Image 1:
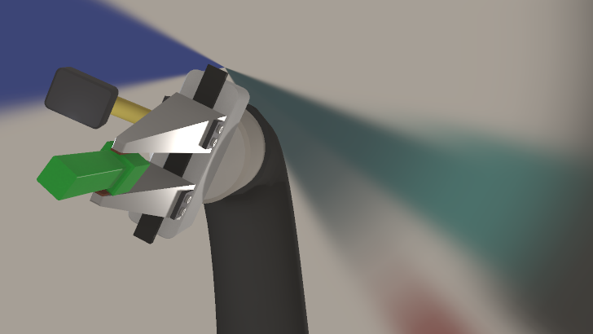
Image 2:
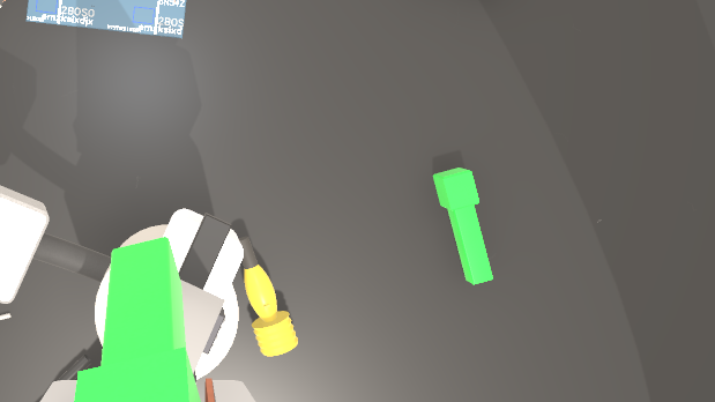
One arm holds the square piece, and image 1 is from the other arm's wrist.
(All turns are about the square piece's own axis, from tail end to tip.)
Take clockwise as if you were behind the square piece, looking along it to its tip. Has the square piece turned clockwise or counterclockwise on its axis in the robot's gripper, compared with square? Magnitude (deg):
counterclockwise, 15°

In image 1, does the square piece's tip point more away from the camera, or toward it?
toward

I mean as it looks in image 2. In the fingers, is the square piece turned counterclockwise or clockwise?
counterclockwise
